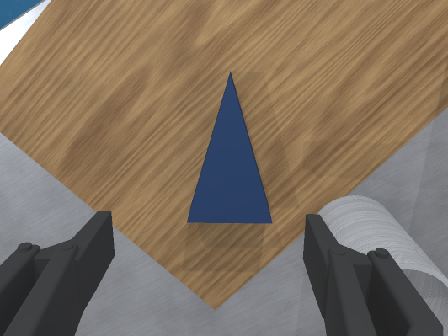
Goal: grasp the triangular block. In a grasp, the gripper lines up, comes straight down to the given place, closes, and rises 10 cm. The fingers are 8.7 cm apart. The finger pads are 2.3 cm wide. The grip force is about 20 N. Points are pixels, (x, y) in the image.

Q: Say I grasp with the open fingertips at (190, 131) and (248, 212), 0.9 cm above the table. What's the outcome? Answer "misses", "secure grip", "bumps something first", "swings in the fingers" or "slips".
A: bumps something first
